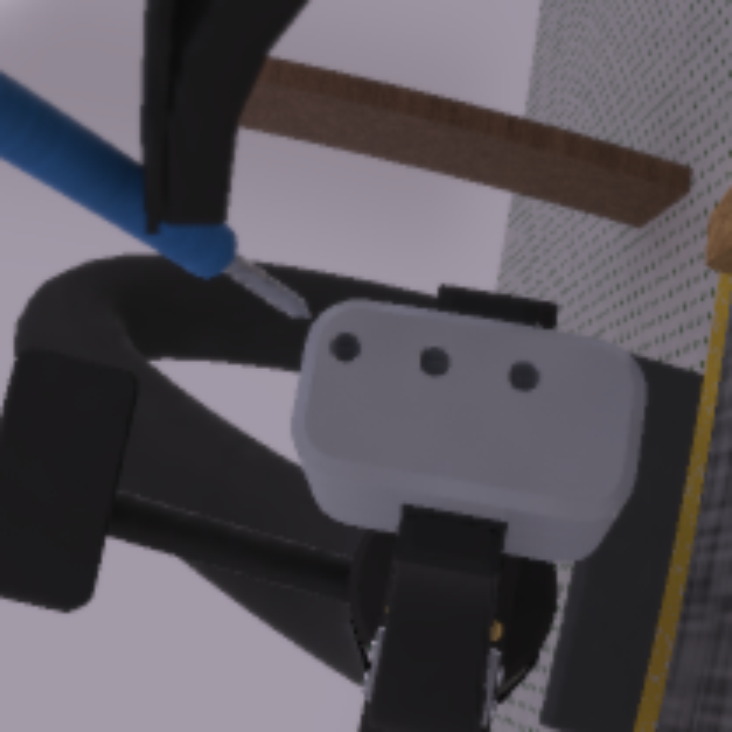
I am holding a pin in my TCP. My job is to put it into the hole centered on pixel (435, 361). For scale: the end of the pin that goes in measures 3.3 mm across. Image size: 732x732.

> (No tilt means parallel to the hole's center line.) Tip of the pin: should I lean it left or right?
Left.

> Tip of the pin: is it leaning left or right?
Right.

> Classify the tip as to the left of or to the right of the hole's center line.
left

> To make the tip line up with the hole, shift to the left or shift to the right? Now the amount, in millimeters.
right, 18.1 mm

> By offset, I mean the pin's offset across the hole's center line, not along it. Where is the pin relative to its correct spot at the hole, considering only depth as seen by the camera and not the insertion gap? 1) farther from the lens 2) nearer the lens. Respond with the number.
1

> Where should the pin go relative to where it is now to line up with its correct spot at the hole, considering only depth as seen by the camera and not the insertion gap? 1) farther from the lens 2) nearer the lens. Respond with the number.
2
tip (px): [309, 316]
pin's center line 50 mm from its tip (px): [133, 198]
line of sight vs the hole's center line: 19 degrees
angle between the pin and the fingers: 37 degrees
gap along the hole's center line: 10.6 mm
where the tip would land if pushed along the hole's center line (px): [315, 340]
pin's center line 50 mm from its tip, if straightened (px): [266, 163]
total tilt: 19 degrees
